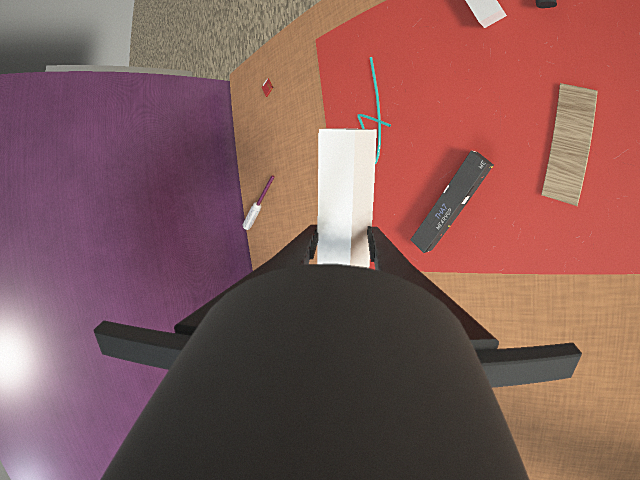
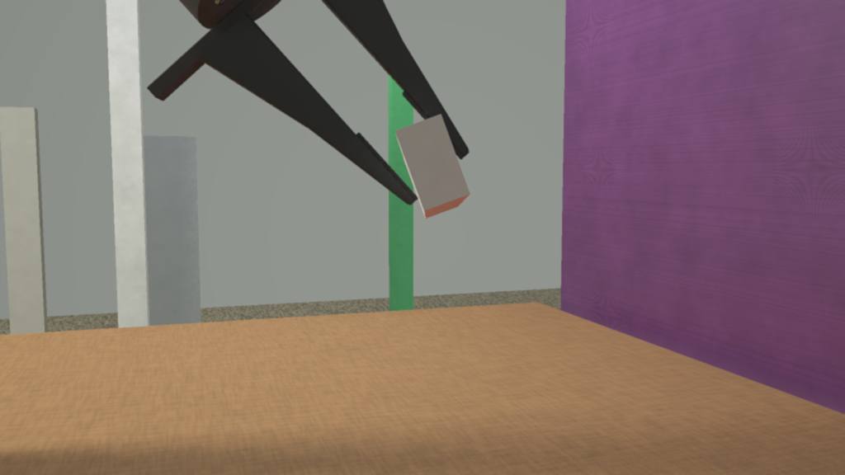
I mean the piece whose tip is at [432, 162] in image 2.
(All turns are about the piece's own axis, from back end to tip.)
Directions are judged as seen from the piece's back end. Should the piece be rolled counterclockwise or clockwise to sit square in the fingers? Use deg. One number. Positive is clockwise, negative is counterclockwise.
21.9
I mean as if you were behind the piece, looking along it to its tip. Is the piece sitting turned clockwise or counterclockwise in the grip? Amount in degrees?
21.9° counterclockwise
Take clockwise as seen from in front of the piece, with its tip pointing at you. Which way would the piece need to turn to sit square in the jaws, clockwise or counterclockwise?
counterclockwise
